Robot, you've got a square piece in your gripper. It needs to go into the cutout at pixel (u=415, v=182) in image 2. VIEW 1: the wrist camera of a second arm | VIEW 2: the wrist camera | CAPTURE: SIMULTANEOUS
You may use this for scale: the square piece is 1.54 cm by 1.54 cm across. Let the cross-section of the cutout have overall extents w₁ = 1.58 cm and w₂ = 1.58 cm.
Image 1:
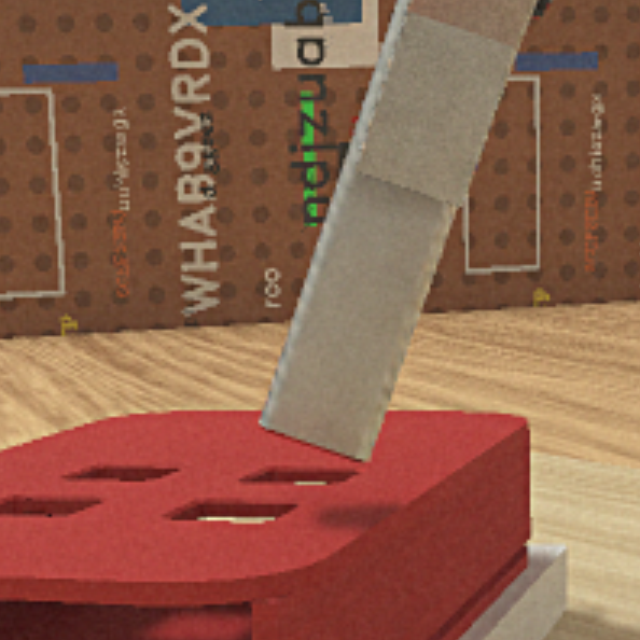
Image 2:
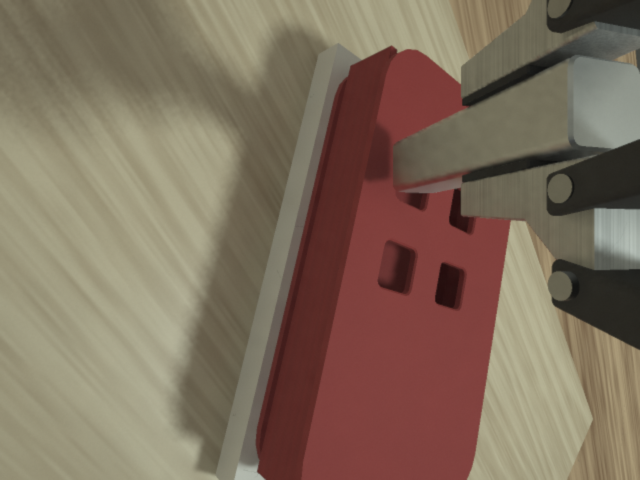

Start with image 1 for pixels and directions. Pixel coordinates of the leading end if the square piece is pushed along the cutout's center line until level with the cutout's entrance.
[316, 510]

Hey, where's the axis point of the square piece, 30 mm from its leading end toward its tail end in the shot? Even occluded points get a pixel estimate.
[387, 223]

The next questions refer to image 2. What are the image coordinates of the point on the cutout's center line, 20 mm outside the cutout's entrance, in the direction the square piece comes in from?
[466, 176]

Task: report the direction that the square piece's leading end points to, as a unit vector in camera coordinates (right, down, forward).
[-0.28, 0.00, 0.96]

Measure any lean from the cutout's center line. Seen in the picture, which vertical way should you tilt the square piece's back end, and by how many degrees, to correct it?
Down, 4°

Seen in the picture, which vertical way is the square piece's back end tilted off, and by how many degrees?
Up, 4°

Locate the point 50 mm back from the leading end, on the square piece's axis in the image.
[542, 125]

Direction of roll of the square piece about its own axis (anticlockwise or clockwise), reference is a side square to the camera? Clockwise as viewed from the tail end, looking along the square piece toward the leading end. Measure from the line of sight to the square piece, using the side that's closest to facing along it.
clockwise

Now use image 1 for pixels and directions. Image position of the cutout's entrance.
[233, 509]

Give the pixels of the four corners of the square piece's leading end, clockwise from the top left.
[267, 415], [365, 448], [363, 464], [260, 429]

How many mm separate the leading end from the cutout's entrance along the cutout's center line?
9.7 mm

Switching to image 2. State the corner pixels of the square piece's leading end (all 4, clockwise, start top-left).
[393, 143], [435, 146], [435, 191], [393, 190]

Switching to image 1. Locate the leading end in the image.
[314, 439]

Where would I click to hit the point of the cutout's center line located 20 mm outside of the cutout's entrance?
[227, 364]

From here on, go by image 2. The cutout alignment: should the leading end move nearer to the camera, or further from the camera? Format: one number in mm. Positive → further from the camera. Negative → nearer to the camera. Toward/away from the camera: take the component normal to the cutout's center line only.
+10.9

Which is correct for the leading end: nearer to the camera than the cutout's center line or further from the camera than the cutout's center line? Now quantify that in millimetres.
nearer, 10.9 mm

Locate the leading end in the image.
[414, 167]

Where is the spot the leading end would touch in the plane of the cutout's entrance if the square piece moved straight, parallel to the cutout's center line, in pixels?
[391, 171]

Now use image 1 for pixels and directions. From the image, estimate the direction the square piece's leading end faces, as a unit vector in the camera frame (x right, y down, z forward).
[-0.31, 0.92, 0.25]

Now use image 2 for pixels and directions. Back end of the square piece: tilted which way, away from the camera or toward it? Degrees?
Toward the camera, 20°

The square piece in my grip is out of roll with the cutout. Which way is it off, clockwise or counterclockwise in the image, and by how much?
Counterclockwise, by 16°.

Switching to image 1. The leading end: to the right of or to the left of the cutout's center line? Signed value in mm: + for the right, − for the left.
+11.4

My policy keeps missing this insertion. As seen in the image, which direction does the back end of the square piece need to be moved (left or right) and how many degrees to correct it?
Left, 20 degrees

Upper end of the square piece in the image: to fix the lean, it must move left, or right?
left
